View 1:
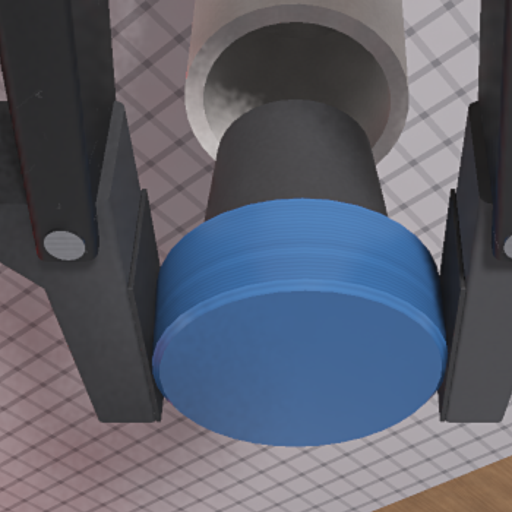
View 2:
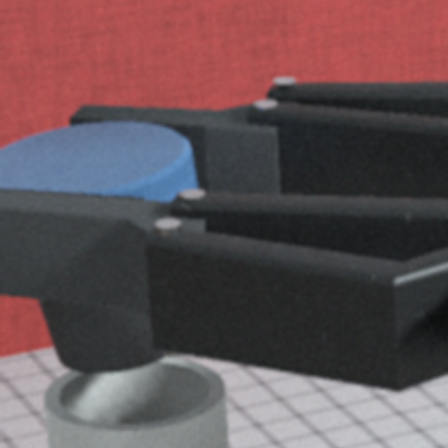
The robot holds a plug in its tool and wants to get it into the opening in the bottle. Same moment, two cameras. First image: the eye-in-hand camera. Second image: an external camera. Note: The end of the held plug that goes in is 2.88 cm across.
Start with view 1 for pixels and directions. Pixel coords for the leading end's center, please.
(294, 159)
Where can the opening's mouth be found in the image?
(297, 105)
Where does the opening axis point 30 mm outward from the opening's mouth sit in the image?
(294, 240)
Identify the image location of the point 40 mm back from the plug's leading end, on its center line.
(301, 375)
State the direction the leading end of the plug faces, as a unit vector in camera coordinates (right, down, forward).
[-0.03, -0.87, 0.50]
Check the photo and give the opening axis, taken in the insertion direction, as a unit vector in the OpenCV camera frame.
[0.00, -0.82, 0.57]
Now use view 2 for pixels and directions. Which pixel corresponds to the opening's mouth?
(135, 392)
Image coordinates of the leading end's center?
(119, 347)
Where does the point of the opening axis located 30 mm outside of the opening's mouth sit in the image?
(124, 253)
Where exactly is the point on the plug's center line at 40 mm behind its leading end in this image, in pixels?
(84, 159)
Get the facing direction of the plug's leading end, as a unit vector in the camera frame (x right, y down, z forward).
[0.05, 0.89, 0.45]
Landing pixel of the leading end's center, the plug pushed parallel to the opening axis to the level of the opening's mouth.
(122, 390)
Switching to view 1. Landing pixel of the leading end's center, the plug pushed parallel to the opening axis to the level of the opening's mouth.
(295, 119)
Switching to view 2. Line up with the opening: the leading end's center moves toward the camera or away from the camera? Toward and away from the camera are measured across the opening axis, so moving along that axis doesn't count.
Toward
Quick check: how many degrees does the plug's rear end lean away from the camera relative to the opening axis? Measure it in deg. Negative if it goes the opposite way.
0
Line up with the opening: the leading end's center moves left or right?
Right
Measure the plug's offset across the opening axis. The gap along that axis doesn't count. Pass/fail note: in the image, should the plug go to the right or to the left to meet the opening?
To the right
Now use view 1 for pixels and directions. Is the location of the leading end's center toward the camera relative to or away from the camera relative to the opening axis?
Away
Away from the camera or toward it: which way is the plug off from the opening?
away
